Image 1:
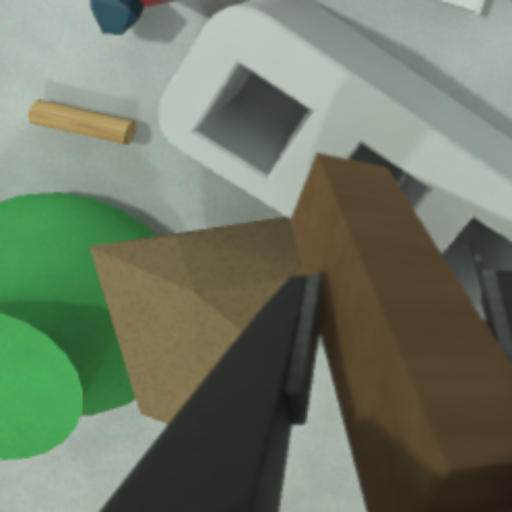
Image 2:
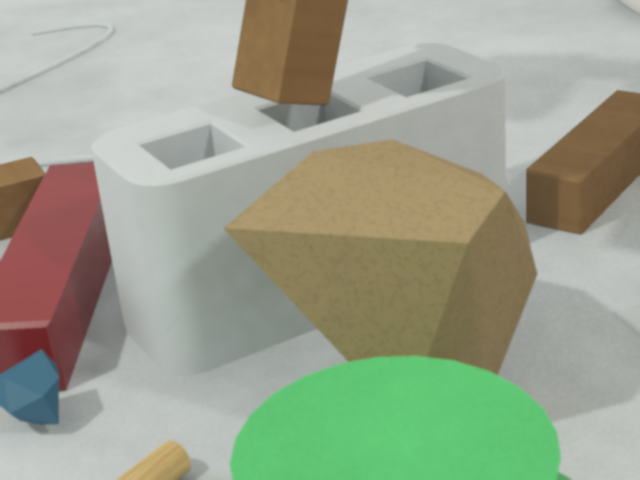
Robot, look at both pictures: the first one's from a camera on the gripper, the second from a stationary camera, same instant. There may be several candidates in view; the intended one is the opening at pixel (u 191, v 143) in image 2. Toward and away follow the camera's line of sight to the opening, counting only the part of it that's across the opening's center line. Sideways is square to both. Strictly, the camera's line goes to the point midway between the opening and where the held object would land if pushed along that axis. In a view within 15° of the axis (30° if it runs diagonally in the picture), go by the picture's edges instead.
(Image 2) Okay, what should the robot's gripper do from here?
Swing the held block's rear end 16° left and 13° toward the camera, pivoting on its tip. Roll it 13° clockwise, as seen from its rear end. Shift the held block 23.7 mm left and 10.0 mm toward the camera. Then guide it straight in.
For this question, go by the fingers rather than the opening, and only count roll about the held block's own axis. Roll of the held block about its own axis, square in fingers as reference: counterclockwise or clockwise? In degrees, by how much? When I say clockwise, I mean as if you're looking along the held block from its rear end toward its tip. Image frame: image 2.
25° clockwise
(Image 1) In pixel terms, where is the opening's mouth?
(253, 122)
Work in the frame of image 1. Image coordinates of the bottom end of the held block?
(338, 191)
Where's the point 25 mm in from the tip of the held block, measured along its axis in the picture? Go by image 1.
(368, 260)
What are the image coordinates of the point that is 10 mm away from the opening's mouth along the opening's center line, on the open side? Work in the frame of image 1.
(242, 136)
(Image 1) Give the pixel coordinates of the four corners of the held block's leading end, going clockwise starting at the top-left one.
(317, 154), (382, 168), (357, 225), (293, 215)
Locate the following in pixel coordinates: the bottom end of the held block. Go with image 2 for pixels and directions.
(279, 97)
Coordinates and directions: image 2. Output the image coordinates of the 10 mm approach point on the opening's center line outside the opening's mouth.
(186, 106)
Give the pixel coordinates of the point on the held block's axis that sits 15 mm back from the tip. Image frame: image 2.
(289, 40)
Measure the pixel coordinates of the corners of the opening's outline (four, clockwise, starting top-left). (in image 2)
(138, 142), (210, 121), (246, 145), (171, 168)
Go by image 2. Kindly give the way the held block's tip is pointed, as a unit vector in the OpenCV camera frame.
[-0.18, 0.95, 0.24]
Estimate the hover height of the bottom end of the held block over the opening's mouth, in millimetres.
5.7
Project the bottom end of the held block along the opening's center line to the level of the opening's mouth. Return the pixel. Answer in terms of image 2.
(281, 118)
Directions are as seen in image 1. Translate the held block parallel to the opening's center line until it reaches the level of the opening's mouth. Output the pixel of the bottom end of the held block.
(340, 181)
